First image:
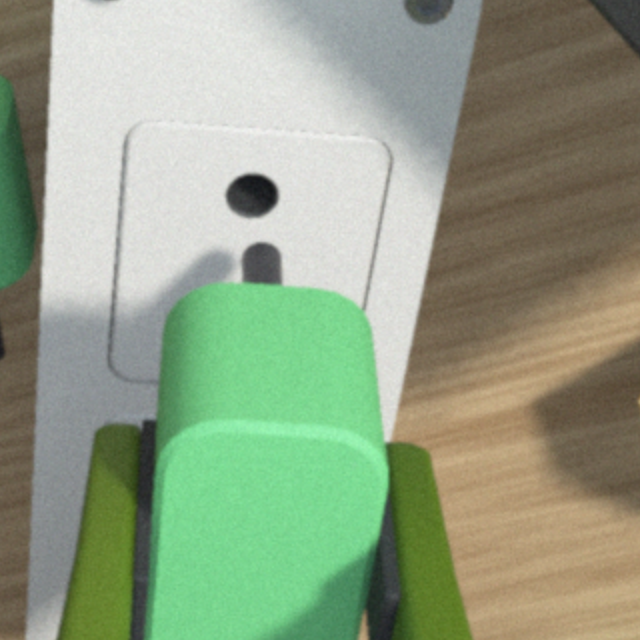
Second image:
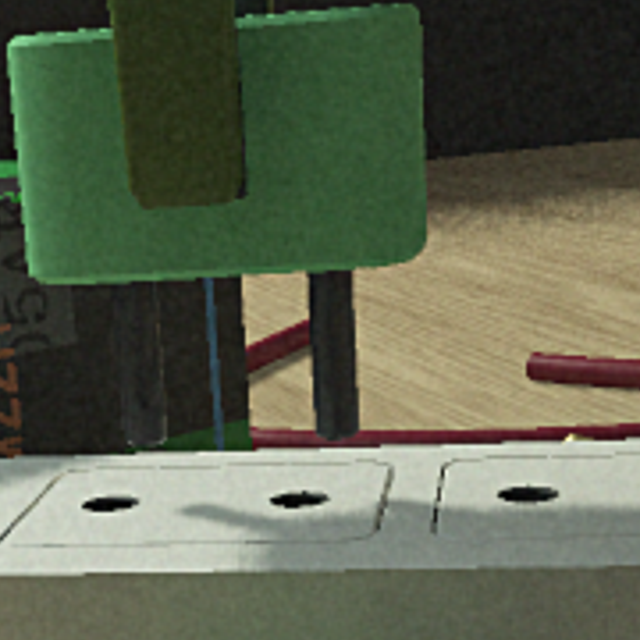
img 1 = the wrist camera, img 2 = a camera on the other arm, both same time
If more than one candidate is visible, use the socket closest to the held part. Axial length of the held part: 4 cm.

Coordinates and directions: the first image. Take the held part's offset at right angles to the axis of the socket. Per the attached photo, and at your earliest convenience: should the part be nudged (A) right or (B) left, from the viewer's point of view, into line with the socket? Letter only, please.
B
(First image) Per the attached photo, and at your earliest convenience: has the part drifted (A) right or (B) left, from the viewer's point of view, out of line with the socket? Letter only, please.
A
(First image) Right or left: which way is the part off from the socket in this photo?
It's off to the right.
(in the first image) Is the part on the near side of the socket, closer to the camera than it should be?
No
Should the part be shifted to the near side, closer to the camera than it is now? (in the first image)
Yes
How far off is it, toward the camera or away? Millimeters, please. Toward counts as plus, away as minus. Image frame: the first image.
-4.0 mm
